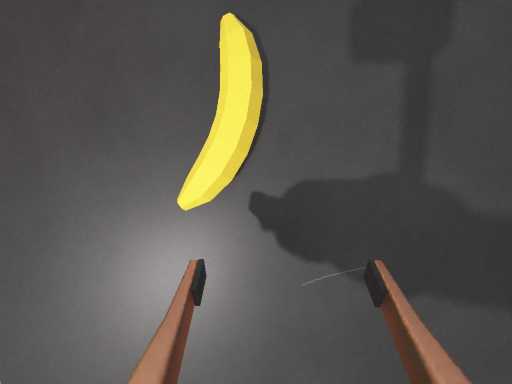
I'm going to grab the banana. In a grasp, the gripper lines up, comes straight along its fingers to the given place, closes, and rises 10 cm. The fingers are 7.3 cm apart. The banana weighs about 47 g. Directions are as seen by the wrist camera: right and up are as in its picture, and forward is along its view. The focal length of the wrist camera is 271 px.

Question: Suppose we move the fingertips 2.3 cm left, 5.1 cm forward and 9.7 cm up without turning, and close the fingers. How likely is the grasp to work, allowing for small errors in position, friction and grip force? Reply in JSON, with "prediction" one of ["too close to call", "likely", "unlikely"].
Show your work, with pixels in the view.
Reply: Open fingertips: [185, 95] and [297, 94]
Their height above the table: 0.9 cm
Way in: clear.
The fingers overlap it by 2.1 cm from their tips.
Width at the pads: 2.8 cm
Once gripped, the pads press on it about 5° from head-on.
Weight: about 47 g
Center of mass: [228, 117]
The pads can hold that.
Answer: {"prediction": "likely"}

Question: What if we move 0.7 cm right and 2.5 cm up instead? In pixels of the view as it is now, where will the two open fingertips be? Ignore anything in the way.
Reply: [220, 213] and [380, 213]

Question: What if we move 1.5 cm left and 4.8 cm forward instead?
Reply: [196, 246] and [311, 246]
